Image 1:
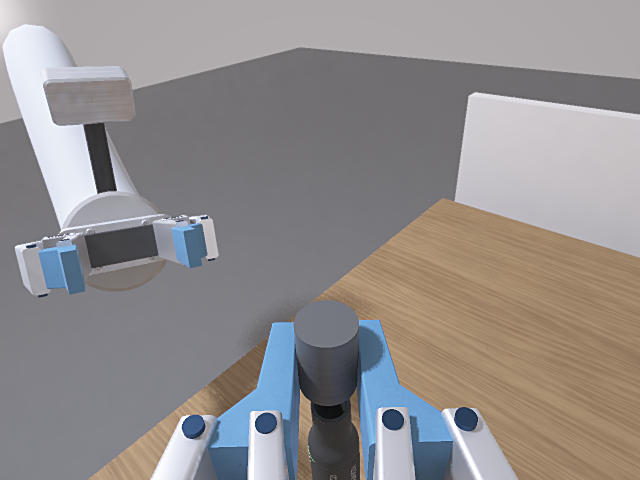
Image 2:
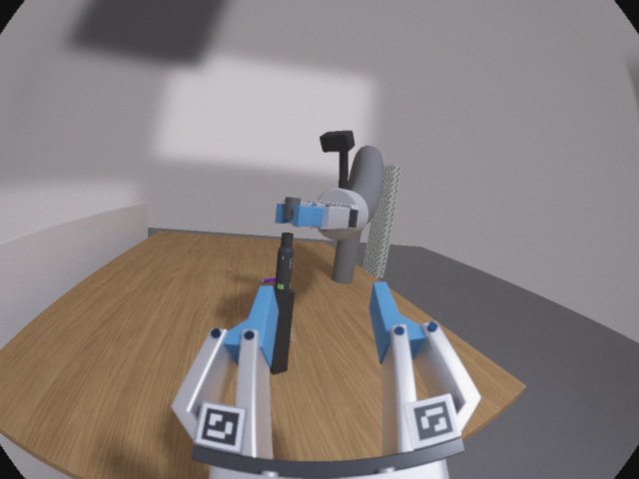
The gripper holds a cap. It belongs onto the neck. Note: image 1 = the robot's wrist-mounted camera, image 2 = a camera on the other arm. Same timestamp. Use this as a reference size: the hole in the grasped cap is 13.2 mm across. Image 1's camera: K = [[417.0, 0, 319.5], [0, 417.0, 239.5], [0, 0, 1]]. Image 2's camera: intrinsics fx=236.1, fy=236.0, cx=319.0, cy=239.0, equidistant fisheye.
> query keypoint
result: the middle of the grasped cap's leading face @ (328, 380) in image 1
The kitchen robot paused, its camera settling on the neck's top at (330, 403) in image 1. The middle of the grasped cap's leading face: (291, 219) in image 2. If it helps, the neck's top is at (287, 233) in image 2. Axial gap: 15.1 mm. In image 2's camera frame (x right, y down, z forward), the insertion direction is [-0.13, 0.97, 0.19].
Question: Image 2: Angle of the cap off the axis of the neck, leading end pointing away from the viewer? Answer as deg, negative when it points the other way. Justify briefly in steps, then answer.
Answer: If it were straight, the cap would be seen about 83° from end-on
It's seen about 84° from end-on
Its top leans 84 - 83 = 1° away from the viewer, so its leading end points toward the viewer
Answer: -1

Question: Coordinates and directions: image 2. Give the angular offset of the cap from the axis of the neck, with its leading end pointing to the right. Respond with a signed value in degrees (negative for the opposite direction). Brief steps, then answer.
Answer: Leading end at (291, 219)
20 mm back along its center line: (293, 199)
If it were straight, that would be at (293, 199)
The difference has a component of 0.5 px to the left
At about 0.97 px/mm, that's 0.5 / 0.97 = 0.5 mm
Its top leans asin(0.5 / 20) = 1° that way, so its leading end points to the right
Answer: 1

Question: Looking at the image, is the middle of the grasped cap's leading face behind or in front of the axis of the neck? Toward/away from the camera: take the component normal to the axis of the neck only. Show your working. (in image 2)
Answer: Image 2: leading end at (291, 219), neck at (287, 233)
Image 1: leading end at (328, 380), neck at (330, 403)
Let g be the gap along the axis, d the offset away from image 2's camera, and s the offset to the right in image 2
s ≈ 1.9 mm
In image 2 it looks 15.3 mm out along the axis: 0.98 g + 0.18 d = 15.3
In image 1 it looks 6.0 mm out along the axis: 0.57 g - 0.68 d - 0.46 s = 6.0
Solving: g = 15.1 mm, d = 2.6 mm
Answer: Behind
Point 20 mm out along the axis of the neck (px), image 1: (327, 359)
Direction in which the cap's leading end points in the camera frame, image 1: [0.03, 0.83, 0.56]
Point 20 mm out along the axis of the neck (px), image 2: (289, 214)
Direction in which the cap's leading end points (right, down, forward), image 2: [-0.11, 0.98, 0.17]
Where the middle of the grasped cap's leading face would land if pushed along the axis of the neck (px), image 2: (289, 233)
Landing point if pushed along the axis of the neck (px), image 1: (330, 413)
